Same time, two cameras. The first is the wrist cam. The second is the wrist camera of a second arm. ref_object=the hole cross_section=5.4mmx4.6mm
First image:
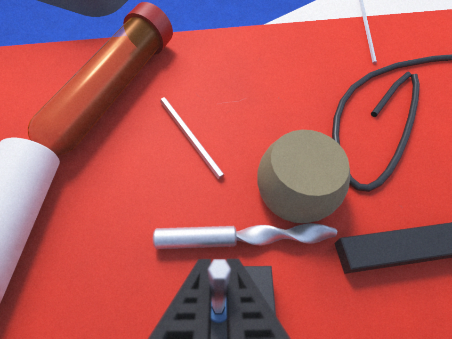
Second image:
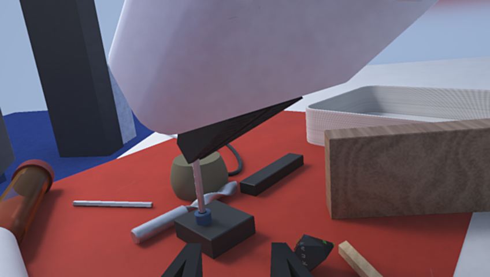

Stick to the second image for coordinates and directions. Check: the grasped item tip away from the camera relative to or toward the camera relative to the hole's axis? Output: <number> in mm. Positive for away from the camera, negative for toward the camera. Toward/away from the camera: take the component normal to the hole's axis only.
0.0
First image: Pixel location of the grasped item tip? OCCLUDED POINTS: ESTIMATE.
(218, 307)
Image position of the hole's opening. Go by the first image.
(218, 307)
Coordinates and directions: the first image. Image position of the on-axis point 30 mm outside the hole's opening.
(218, 296)
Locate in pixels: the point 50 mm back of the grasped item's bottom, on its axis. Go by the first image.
(218, 285)
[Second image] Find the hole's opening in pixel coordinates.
(202, 211)
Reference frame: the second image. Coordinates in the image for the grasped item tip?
(202, 211)
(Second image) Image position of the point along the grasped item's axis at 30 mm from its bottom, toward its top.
(196, 165)
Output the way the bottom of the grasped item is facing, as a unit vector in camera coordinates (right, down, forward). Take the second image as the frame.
[0.09, 0.95, 0.29]
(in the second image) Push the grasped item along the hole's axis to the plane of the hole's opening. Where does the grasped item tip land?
(202, 211)
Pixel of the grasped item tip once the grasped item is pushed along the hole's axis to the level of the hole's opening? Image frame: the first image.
(218, 307)
